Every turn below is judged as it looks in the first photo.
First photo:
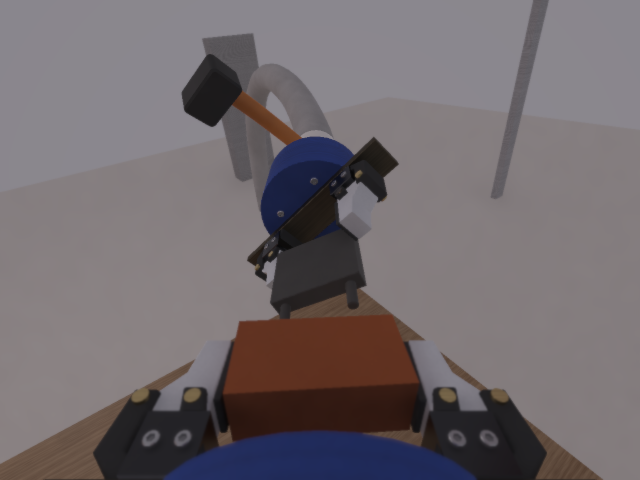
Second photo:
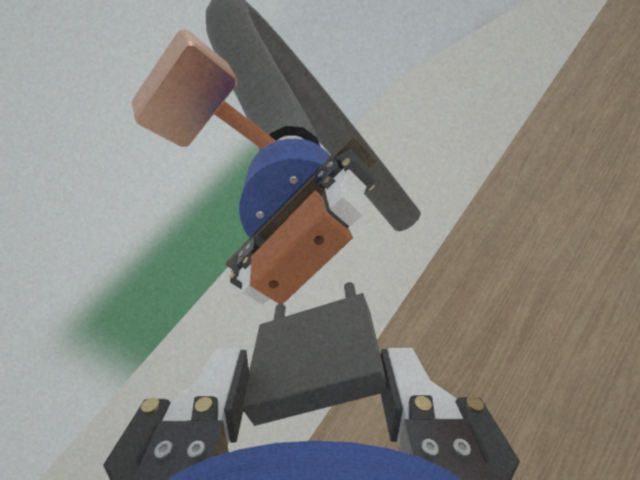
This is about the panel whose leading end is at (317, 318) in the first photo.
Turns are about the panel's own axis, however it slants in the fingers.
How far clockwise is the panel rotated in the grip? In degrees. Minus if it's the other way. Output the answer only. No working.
21

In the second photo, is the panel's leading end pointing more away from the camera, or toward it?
away

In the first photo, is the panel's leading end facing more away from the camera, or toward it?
toward

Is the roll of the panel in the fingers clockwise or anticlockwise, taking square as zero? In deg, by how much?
21 degrees clockwise
